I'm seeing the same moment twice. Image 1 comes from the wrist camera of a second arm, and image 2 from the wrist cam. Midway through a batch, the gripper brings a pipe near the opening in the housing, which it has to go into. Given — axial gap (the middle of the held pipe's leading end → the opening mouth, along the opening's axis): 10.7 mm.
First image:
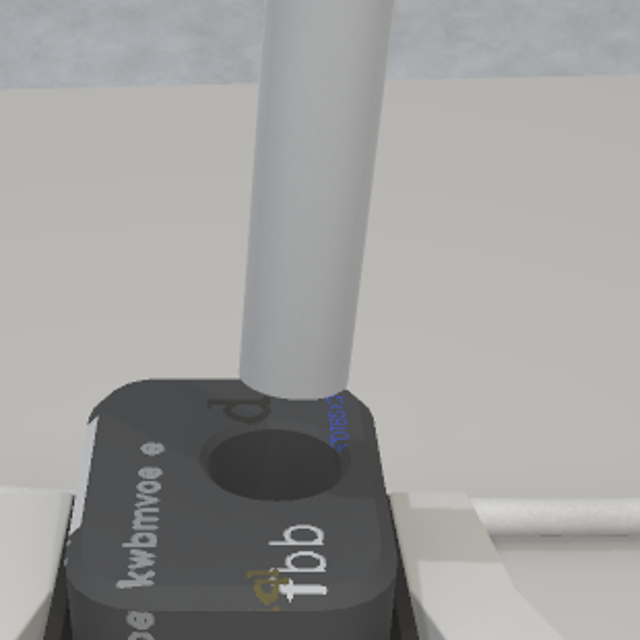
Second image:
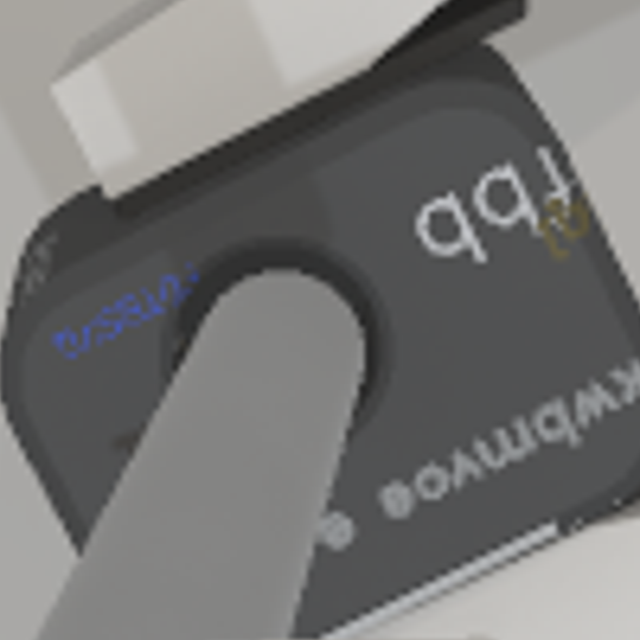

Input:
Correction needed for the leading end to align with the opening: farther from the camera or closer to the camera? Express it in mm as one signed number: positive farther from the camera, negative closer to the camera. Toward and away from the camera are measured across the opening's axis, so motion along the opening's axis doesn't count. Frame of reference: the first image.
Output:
0.8

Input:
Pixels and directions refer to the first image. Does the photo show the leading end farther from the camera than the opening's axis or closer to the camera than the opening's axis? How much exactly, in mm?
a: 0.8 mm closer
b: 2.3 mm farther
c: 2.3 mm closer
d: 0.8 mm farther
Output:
a

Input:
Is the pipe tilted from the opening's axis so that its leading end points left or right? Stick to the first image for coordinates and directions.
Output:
left

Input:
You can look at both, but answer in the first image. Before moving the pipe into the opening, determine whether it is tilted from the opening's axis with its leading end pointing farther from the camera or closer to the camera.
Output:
closer
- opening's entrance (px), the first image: (274, 458)
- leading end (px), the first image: (293, 375)
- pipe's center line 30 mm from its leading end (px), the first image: (323, 69)
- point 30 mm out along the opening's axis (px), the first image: (281, 189)
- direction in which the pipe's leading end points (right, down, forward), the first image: [-0.06, 0.82, 0.56]
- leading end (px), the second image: (281, 355)
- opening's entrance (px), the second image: (276, 353)
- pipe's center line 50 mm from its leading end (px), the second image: (219, 509)
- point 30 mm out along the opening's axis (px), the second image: (288, 443)
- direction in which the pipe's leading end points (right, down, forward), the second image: [0.13, -0.31, 0.94]
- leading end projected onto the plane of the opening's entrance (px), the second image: (277, 326)
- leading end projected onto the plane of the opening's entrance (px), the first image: (290, 462)

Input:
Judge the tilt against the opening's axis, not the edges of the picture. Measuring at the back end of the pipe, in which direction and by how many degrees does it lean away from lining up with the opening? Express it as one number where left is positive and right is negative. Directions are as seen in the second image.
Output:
+6°
